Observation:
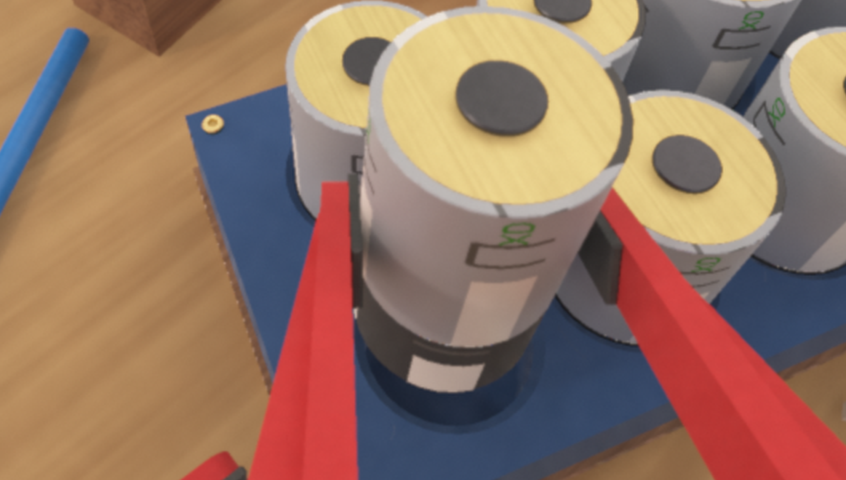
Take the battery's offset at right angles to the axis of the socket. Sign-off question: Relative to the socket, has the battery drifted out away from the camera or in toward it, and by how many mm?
In toward the camera, 0.8 mm
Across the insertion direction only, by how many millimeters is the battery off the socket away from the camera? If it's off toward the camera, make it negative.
-0.8 mm
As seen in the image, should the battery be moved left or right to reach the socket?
Right
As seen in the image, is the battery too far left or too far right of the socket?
Too far left
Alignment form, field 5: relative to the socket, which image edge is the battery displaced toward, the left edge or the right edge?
Left edge
